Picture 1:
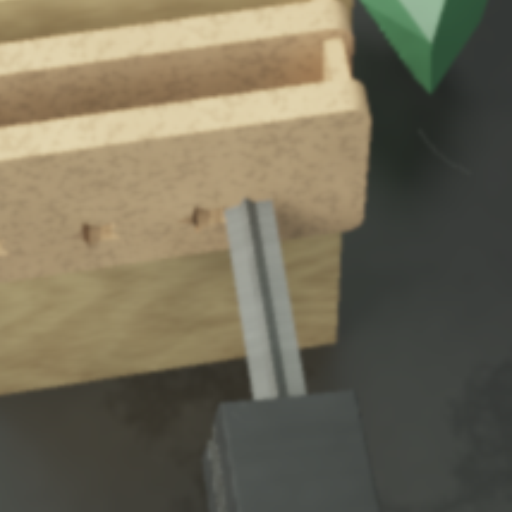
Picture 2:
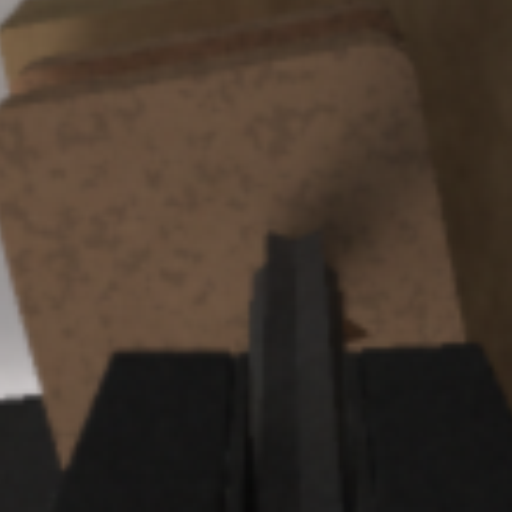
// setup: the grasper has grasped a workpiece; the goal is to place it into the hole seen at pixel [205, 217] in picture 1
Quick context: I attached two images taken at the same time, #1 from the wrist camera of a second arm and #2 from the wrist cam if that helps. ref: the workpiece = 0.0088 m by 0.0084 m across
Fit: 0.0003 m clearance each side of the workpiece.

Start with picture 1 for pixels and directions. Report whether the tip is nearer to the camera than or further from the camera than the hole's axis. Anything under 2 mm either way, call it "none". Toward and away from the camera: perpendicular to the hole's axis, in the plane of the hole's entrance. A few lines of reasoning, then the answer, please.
Picture 1: tip at (249, 208), hole at (205, 217)
Picture 2: tip at (294, 263), hole at (322, 329)
Let g be the gap along the axis, d the offset away from picture 1's camera, and s the offset to the right in picture 1
s ≈ 8.1 mm
In picture 1 it looks -0.5 mm out along the axis: 0.89 g + 0.46 d - 0.01 s = -0.5
In picture 2 it looks -2.4 mm across the axis (right is positive): 0.99 d - 0.15 s = -2.4
Solving: g = 0.1 mm, d = -1.2 mm
So: none

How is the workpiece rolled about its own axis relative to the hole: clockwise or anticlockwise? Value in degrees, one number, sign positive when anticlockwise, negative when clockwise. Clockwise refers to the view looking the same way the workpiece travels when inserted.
-10

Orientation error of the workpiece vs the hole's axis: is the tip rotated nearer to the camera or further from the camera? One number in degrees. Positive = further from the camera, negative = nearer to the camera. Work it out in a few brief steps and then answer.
If it were straight, the workpiece would be seen about 63° from end-on
It's seen about 63° from end-on
Its rear end leans 63 - 63 = 0°
So: 0
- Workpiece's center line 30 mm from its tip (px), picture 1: (275, 361)
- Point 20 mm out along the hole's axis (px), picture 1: (220, 317)
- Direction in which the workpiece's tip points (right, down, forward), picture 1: [-0.16, -0.88, 0.44]
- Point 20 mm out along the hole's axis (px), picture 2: (328, 417)
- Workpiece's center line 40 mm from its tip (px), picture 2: (299, 450)
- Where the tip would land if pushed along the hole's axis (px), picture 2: (294, 262)
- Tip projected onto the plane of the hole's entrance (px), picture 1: (249, 207)
